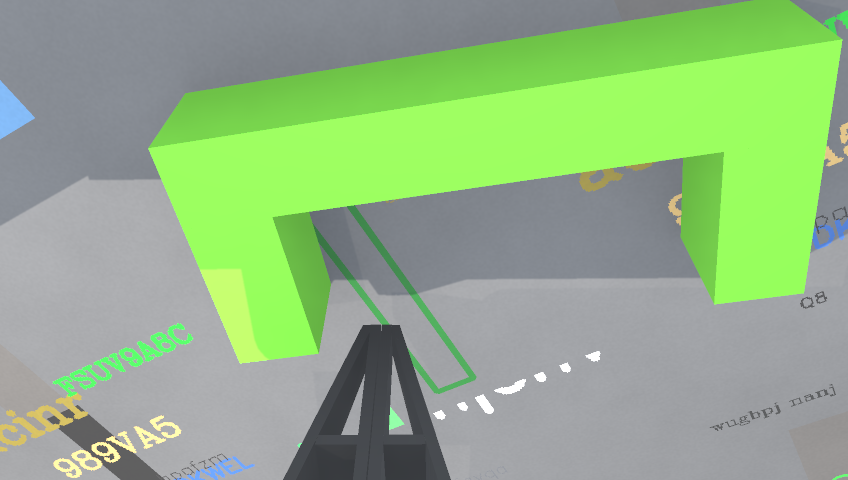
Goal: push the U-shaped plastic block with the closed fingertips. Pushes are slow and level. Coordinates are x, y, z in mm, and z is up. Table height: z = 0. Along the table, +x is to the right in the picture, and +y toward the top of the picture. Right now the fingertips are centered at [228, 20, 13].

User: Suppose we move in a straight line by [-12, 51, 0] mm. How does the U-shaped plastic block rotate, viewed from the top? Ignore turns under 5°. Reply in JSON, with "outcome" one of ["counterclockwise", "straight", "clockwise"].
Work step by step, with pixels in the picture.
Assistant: The push goes from [382, 336] to [293, 93].
In the picture, it goes mostly up.
The center of mass is at [487, 159]. Projected to the push's height, it's at [488, 166].
The push's line passes left of the center of mass.
Pushing up, left of the center of mass, turns it clockwise.
Answer: {"outcome": "clockwise"}
